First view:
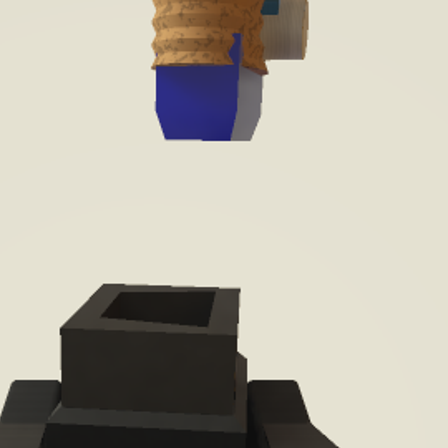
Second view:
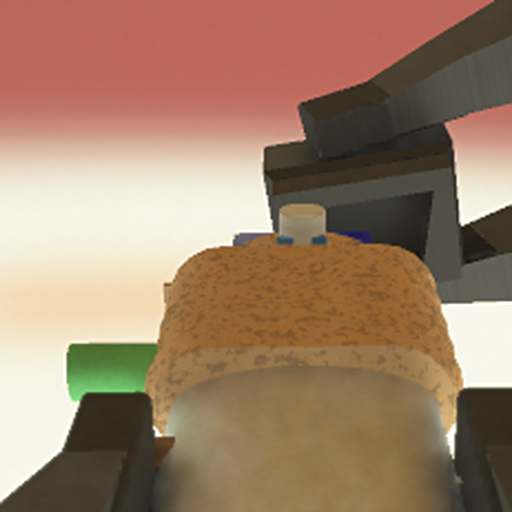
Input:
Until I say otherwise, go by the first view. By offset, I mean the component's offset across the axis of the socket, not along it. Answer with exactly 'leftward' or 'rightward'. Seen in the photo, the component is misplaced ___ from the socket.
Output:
rightward
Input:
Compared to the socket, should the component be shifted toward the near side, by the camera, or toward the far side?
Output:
Toward the near side, 9.9 mm.
